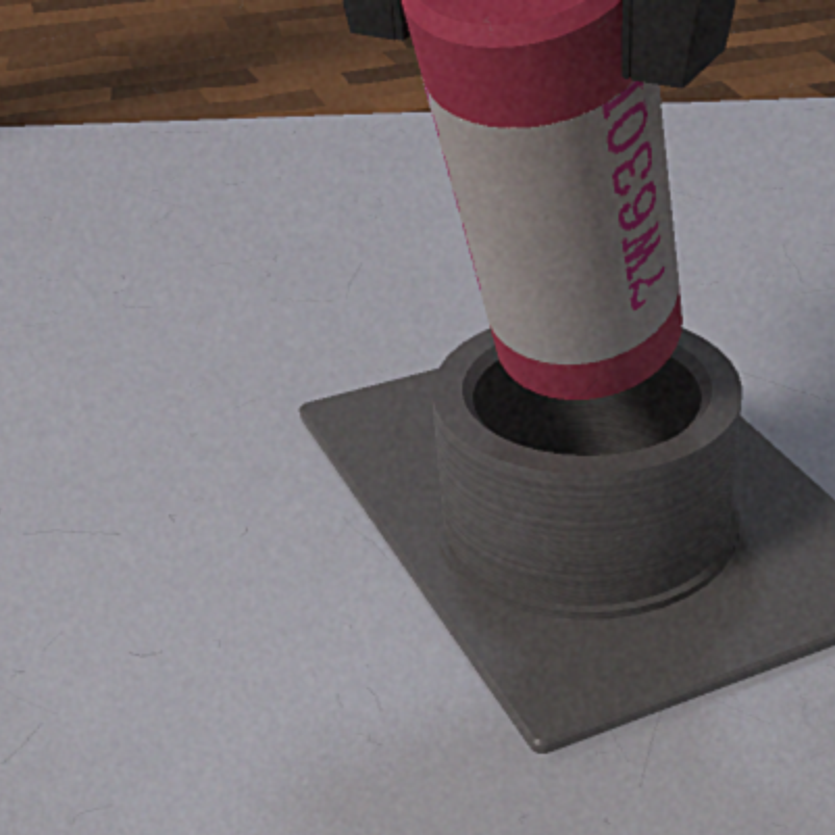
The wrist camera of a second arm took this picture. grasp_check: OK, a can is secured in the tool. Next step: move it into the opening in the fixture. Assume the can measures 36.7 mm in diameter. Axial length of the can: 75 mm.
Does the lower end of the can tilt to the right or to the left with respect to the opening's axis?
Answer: right
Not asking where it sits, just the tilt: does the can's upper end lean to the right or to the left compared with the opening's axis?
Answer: left
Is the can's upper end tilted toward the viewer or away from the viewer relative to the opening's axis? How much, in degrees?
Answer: 16 deg toward
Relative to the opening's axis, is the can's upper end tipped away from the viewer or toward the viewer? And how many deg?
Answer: 16 deg toward
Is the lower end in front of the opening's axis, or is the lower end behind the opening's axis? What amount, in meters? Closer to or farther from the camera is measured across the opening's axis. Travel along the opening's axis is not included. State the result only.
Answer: 0.0010 m behind
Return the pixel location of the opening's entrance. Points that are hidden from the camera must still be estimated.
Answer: [587, 385]
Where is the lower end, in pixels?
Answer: [589, 335]
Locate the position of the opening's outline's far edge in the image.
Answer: [587, 328]
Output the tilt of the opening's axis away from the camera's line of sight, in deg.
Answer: 59
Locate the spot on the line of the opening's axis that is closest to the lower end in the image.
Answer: [587, 337]
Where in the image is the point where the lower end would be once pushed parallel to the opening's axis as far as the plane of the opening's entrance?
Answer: [589, 382]
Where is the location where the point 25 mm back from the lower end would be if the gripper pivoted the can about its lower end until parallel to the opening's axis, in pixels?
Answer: [589, 208]
